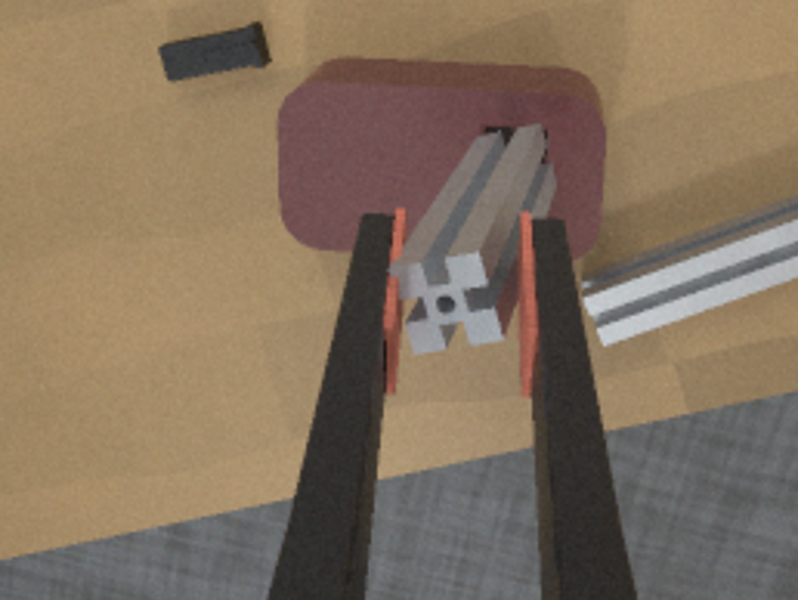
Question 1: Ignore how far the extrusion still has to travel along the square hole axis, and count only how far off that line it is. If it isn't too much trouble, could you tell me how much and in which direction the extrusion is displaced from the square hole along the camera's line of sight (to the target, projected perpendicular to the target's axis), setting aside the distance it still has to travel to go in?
3 mm toward the camera
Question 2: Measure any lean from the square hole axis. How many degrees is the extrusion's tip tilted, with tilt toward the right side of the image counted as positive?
6°
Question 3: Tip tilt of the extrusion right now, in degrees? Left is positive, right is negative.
-6°
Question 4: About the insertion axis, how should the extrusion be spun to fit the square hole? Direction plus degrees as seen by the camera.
CW 17°
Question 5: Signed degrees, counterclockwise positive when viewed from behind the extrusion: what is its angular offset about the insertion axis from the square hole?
+17
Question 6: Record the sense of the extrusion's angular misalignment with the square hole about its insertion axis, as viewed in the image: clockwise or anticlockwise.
anticlockwise
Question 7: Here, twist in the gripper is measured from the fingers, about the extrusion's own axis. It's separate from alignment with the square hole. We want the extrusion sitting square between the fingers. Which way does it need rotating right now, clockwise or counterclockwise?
It needs rotating clockwise, by 17°.
